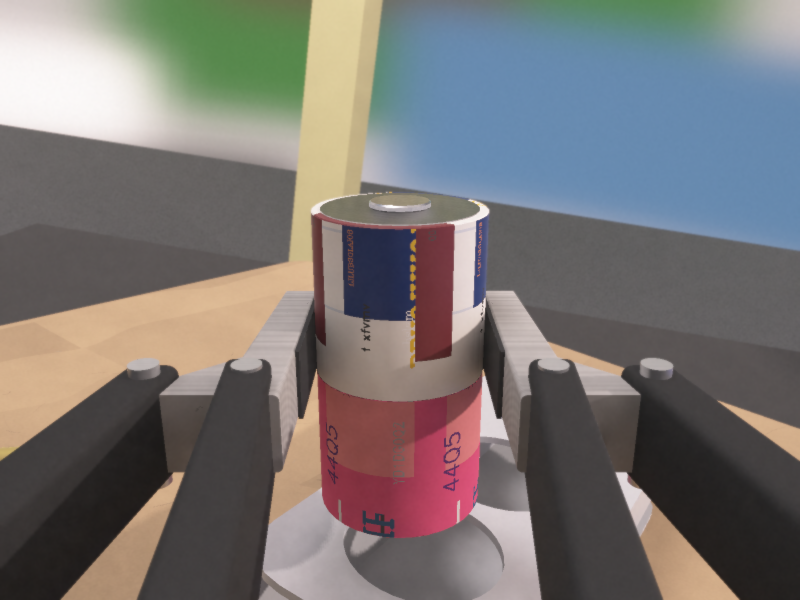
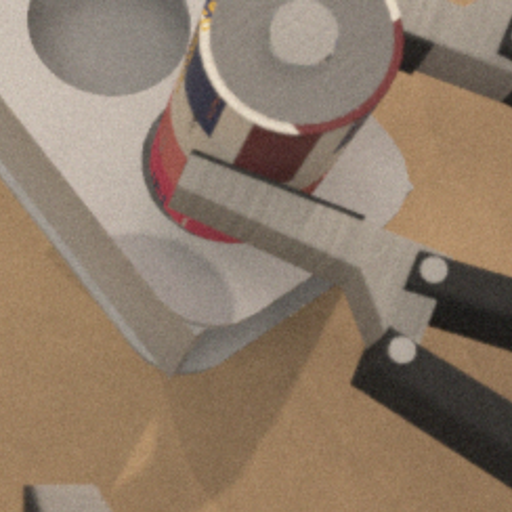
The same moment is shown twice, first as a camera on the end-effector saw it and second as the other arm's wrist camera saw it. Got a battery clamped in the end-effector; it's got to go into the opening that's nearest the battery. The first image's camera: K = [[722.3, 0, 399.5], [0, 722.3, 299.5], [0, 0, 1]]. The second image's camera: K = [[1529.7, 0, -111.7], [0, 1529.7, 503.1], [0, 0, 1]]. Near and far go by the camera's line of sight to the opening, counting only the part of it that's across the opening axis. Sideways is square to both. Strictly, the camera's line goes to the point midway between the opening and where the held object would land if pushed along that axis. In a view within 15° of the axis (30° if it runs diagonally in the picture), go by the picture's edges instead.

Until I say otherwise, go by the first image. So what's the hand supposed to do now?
Tilt the battery's upper end 8° to the right, pivoting on its tip. Move the battery 7 mm to the right and 1 mm away from the viewer. Then slide it straight in.
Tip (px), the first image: (399, 490)
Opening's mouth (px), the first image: (423, 545)
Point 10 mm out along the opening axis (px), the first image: (430, 507)
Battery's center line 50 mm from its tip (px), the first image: (399, 264)
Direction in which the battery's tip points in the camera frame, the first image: [0.00, 0.95, 0.32]
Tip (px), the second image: (232, 164)
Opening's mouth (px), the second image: (225, 164)
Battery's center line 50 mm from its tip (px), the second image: (286, 63)
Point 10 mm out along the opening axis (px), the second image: (236, 142)
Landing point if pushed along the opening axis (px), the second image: (216, 194)
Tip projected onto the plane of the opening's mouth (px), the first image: (391, 543)
